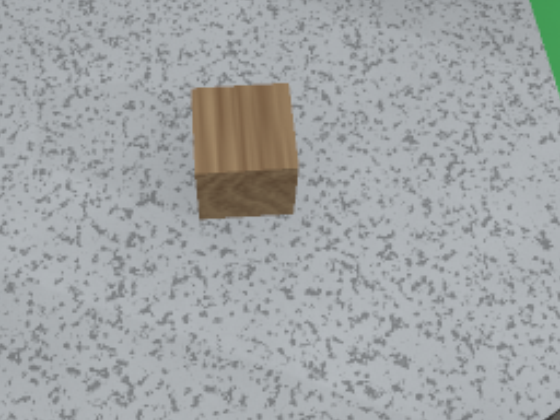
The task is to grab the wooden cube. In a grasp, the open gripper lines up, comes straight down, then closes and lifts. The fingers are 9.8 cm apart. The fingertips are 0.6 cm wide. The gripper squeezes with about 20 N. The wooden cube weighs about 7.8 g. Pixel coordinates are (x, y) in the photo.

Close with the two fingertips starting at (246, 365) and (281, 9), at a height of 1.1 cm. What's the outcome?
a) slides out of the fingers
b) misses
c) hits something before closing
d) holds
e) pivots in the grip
d
